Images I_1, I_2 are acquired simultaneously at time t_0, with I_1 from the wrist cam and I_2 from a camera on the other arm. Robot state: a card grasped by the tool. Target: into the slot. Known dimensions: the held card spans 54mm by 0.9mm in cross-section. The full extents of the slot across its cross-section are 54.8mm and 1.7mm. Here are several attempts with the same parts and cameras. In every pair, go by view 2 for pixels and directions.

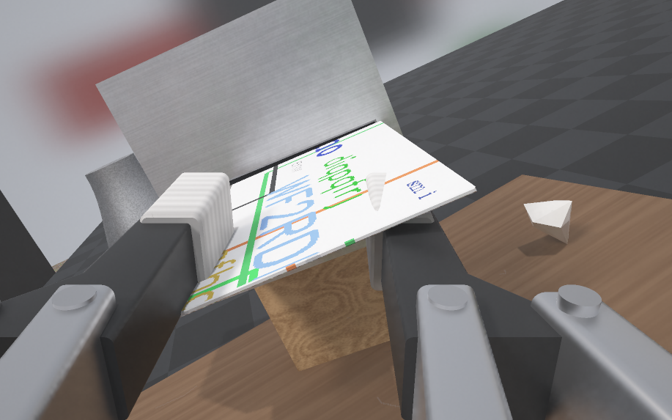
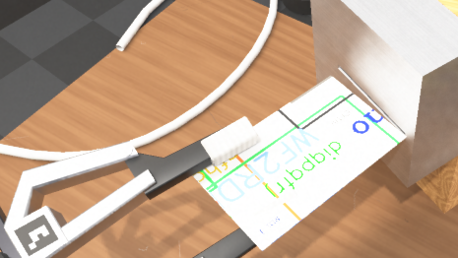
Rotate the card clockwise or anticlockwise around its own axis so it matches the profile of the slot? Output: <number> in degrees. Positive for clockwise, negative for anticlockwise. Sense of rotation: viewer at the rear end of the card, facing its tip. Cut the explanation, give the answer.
-0.3
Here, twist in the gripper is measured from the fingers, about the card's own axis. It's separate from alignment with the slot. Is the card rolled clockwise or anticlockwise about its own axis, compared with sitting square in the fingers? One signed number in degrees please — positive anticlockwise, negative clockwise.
22.6
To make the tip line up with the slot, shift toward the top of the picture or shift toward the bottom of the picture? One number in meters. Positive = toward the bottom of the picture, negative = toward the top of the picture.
-0.002
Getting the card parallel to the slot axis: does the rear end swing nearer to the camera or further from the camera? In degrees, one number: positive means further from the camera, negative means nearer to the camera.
4.0
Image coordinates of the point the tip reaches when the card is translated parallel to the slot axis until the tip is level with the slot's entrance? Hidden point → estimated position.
(372, 102)

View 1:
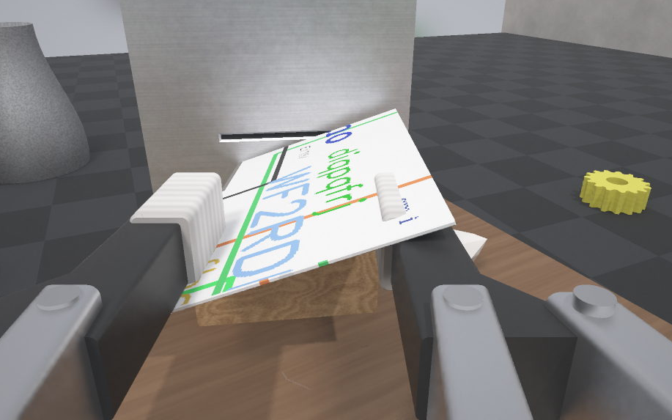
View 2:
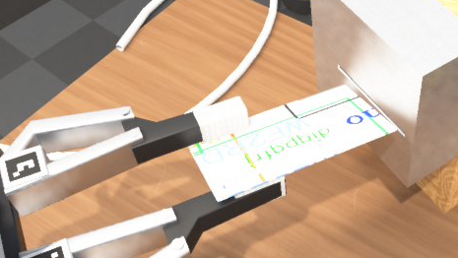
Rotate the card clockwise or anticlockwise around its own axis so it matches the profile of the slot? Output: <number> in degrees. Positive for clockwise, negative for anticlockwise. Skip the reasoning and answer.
19.4
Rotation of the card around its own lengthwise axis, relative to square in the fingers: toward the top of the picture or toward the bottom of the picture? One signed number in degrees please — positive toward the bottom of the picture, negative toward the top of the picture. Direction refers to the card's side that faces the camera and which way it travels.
-19.4
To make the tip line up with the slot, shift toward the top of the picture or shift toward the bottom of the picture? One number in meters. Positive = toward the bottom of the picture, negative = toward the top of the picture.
-0.003
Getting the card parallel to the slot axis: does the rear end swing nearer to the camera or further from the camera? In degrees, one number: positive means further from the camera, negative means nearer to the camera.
-1.5
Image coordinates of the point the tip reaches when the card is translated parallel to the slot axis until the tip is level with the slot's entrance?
(373, 102)

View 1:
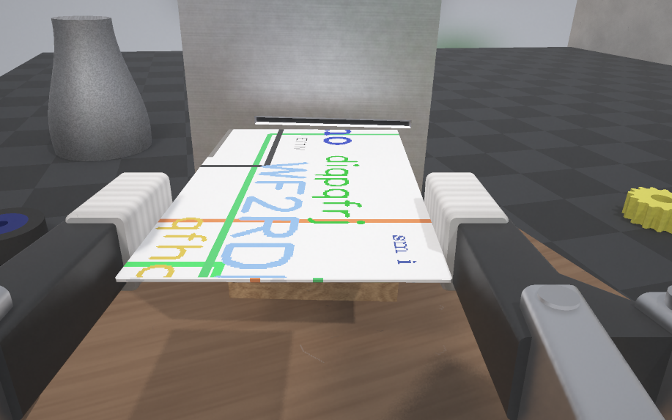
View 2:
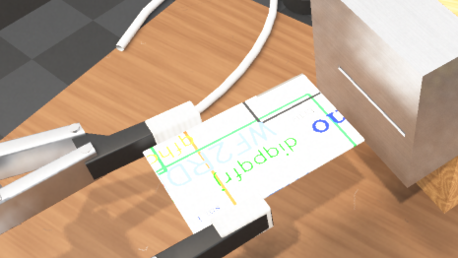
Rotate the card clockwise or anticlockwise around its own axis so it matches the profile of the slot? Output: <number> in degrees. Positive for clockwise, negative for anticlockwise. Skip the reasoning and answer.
1.6
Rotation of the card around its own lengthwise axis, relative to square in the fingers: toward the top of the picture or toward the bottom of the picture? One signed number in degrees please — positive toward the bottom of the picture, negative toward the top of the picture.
0.0
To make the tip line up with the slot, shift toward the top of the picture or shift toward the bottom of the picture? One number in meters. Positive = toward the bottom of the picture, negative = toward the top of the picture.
0.006
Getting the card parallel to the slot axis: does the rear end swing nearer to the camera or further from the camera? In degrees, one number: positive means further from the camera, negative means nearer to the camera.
0.1
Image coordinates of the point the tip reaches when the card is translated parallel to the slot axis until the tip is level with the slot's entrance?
(362, 88)

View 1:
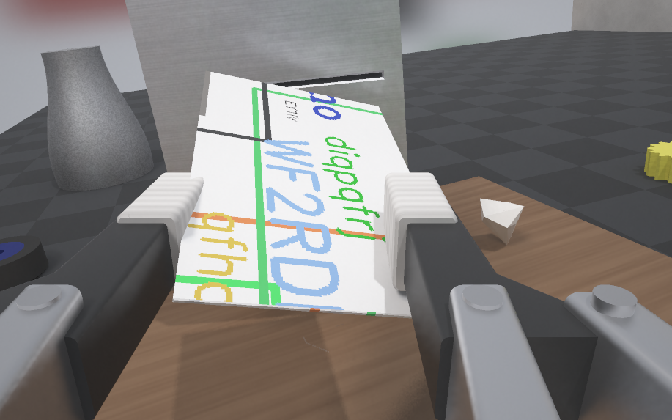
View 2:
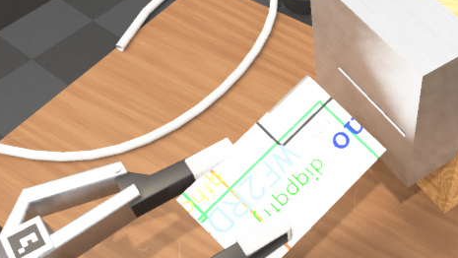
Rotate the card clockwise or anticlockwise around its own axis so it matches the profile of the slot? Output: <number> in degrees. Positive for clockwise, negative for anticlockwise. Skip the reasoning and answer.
-21.2
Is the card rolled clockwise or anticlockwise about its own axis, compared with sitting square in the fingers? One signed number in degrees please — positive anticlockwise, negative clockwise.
-16.7
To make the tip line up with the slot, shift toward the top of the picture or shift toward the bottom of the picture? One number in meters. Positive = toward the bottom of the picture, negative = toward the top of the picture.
0.000
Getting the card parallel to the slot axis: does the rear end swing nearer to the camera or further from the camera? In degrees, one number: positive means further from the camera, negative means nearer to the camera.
-10.0
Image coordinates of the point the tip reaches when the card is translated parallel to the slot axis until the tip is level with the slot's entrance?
(369, 99)
